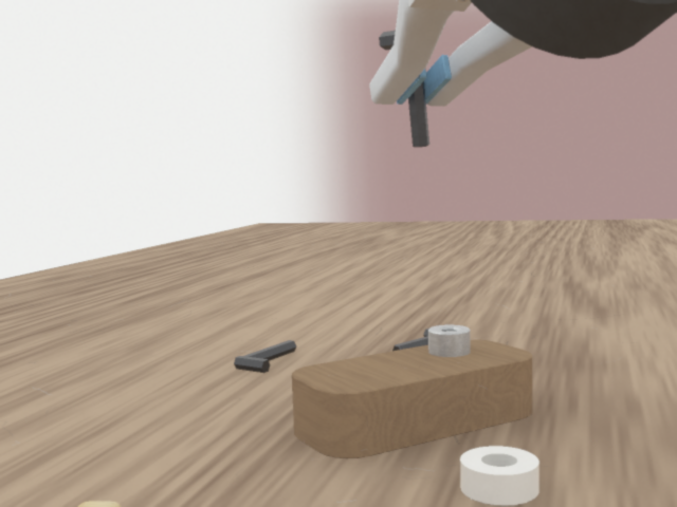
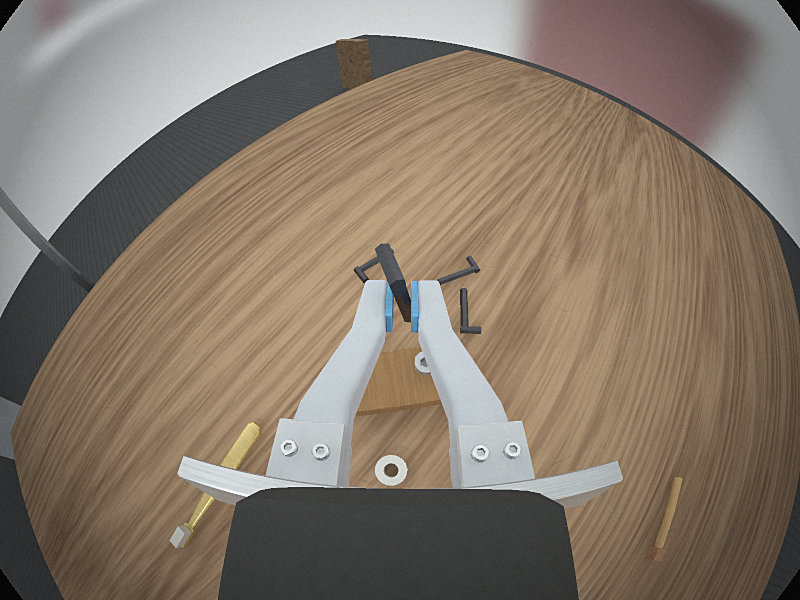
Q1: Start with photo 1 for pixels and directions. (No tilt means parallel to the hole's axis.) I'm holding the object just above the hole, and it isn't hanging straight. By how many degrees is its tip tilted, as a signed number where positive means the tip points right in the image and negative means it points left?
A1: 4°
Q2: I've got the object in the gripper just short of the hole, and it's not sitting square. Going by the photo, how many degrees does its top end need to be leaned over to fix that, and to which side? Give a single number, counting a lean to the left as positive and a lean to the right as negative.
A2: -4°
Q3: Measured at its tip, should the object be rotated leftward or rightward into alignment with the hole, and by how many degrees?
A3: Leftward, 4°
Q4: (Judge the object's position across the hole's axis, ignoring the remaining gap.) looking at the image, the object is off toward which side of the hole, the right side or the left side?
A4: the left side
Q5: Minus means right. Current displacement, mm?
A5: 8.9 mm
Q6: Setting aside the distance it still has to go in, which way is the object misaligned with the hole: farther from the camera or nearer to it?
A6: Nearer
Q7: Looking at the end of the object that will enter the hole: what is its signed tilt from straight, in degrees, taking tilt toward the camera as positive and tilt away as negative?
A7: -8°
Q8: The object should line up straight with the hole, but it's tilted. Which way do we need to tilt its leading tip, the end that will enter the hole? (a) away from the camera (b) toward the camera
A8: b
